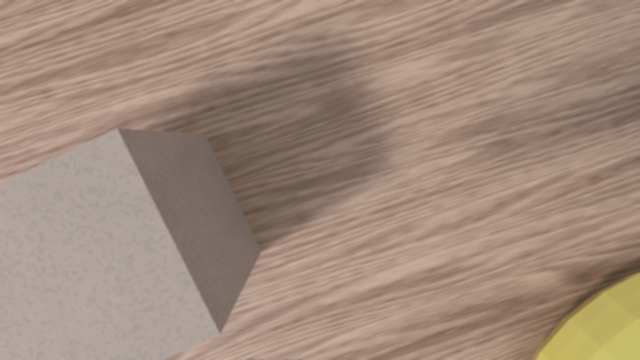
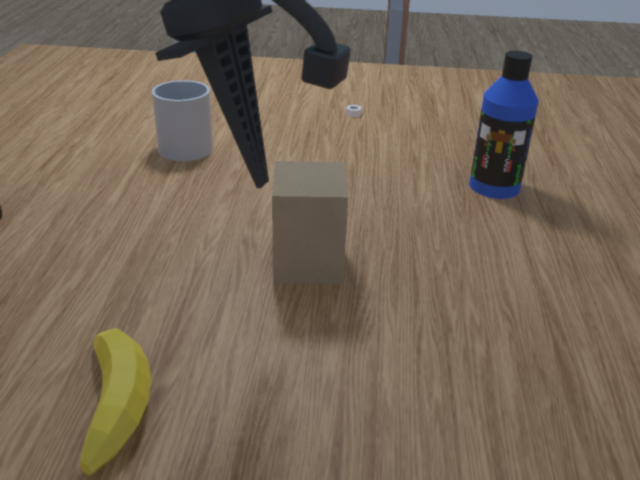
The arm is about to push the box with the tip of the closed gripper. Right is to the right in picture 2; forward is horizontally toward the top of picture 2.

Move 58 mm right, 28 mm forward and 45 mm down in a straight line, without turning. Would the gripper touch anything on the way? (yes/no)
yes
